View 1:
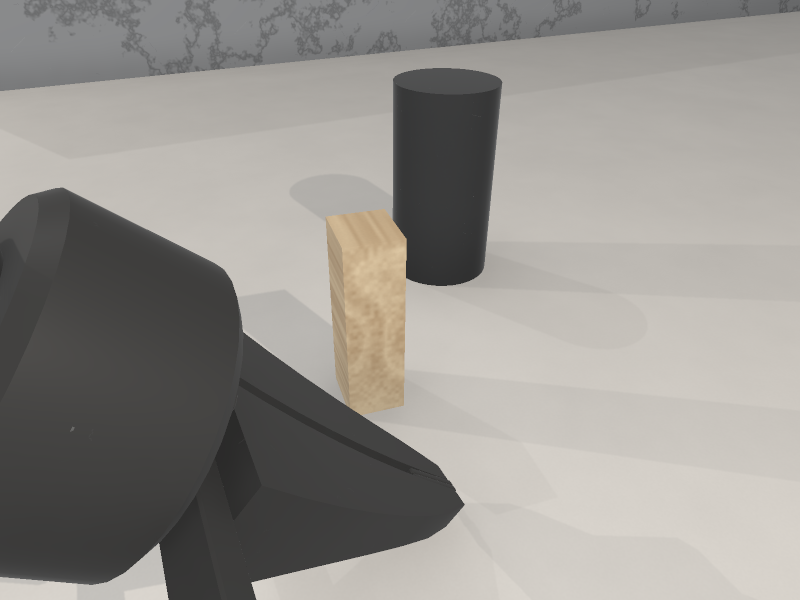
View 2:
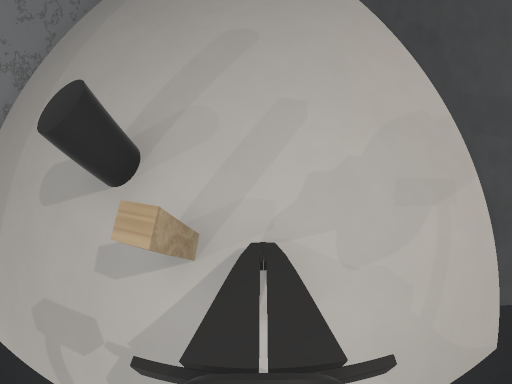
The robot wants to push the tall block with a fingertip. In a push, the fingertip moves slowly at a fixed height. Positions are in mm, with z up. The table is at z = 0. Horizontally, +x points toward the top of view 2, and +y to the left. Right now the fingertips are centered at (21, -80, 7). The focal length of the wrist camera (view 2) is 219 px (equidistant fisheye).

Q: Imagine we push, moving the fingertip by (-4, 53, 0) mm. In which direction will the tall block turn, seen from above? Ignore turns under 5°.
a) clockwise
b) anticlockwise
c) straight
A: a

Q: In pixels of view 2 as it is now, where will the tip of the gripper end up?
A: (186, 251)
